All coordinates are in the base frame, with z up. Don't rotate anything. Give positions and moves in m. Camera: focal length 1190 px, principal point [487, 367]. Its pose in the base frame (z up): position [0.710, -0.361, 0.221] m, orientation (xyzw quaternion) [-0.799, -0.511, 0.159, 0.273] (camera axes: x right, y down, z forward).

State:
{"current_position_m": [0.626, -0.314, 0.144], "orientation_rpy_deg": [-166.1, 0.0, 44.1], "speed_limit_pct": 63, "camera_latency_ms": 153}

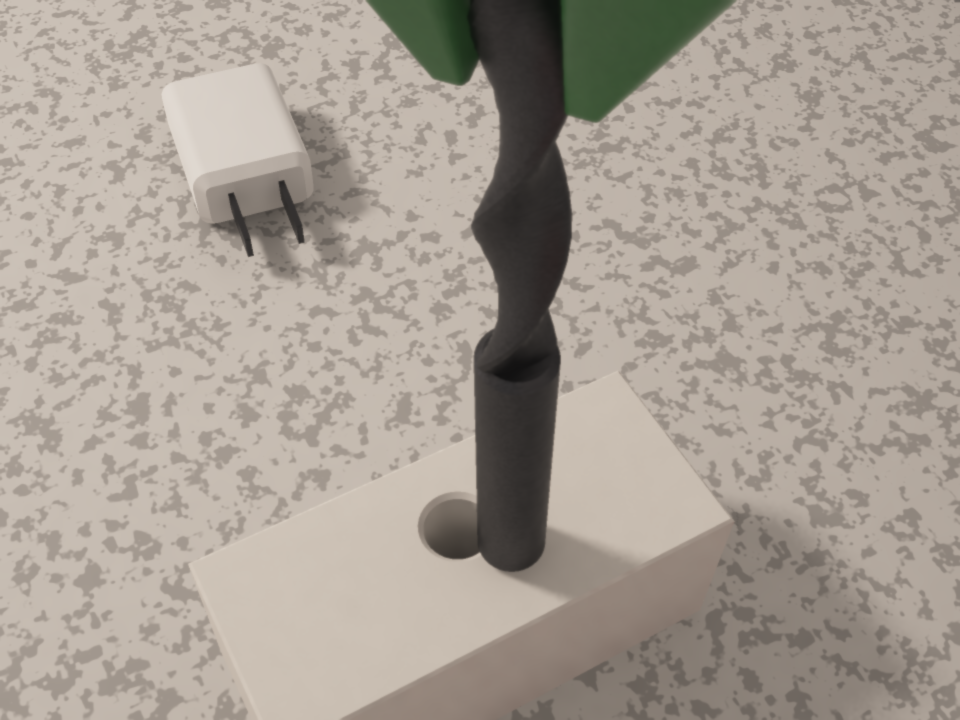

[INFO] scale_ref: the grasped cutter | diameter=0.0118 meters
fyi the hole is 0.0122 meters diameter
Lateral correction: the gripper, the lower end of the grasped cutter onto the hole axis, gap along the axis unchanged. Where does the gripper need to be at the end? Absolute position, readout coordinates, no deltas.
[0.619, -0.321, 0.144]
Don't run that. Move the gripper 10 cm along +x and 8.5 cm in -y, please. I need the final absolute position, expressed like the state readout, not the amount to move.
[0.726, -0.399, 0.144]
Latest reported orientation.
[-166.1, 0.0, 44.1]
